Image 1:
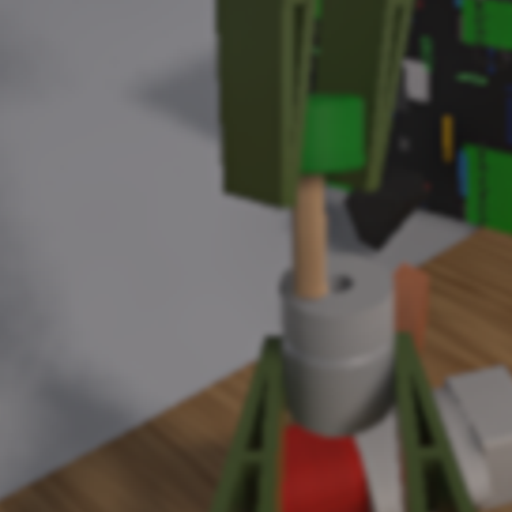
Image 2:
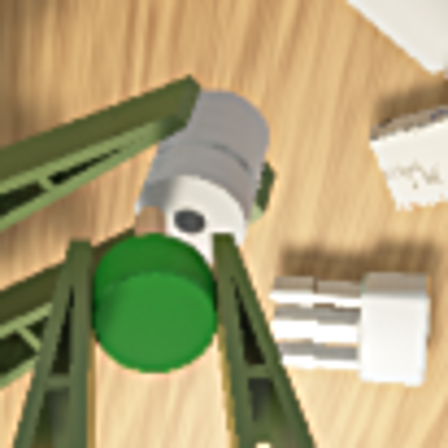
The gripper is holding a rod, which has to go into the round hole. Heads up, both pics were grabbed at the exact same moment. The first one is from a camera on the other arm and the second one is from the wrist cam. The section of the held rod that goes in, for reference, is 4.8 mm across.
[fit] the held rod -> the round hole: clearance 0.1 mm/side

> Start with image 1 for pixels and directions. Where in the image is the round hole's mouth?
[336, 283]
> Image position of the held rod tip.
[310, 295]
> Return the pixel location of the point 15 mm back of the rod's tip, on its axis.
[307, 192]
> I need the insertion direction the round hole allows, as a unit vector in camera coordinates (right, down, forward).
[0.02, 0.91, 0.41]
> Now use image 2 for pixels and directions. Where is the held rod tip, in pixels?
[150, 218]
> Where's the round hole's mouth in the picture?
[189, 221]
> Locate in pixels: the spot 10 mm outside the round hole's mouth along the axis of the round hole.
[174, 266]
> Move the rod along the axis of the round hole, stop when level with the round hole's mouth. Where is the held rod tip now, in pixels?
[151, 215]
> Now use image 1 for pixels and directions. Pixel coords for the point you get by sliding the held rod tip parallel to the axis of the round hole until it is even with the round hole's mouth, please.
[310, 300]
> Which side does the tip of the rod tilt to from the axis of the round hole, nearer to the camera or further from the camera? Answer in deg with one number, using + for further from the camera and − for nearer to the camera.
-19
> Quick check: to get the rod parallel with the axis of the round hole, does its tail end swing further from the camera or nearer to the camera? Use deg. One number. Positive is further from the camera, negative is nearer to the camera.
-19
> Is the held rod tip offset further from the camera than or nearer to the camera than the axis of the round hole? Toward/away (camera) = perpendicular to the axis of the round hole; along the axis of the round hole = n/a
Nearer
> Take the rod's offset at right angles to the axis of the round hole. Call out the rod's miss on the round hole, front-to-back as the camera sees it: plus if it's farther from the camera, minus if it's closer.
-4.3 mm
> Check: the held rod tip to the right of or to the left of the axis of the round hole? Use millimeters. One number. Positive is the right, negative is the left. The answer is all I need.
-3.8
